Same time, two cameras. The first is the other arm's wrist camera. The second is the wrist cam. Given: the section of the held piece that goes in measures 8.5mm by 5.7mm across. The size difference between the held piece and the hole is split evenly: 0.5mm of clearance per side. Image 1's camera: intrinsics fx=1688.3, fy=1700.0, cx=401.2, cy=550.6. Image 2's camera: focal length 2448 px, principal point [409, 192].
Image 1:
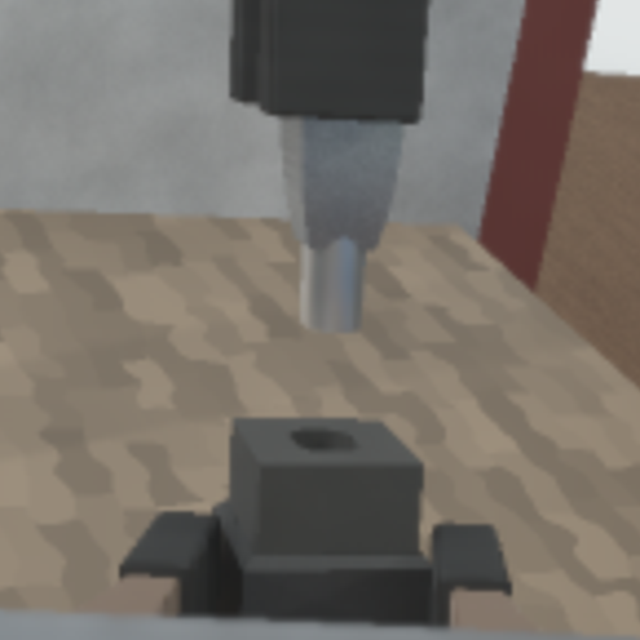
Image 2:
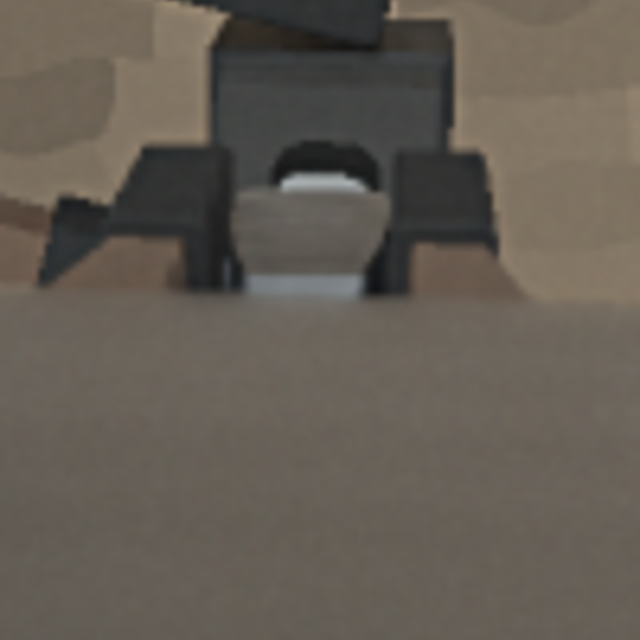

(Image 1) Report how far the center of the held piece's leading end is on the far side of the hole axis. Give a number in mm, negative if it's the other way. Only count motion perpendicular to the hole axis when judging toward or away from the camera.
+0.1
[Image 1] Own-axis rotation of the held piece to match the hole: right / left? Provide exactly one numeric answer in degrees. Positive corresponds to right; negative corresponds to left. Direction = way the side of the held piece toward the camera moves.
0
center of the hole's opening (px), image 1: [324, 440]
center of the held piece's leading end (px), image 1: [330, 325]
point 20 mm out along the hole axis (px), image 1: [334, 246]
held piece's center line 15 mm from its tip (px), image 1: [338, 175]
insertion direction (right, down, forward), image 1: [-0.07, 0.95, 0.30]
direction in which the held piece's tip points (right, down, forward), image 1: [-0.07, 0.95, 0.30]
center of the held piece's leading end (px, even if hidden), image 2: [322, 209]
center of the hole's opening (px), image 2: [326, 179]
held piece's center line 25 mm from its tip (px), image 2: [309, 283]
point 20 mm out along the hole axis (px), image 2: [317, 231]
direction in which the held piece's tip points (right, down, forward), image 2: [0.00, -0.21, 0.98]
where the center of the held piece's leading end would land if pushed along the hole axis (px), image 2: [326, 179]
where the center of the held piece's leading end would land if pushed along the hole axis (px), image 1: [324, 440]
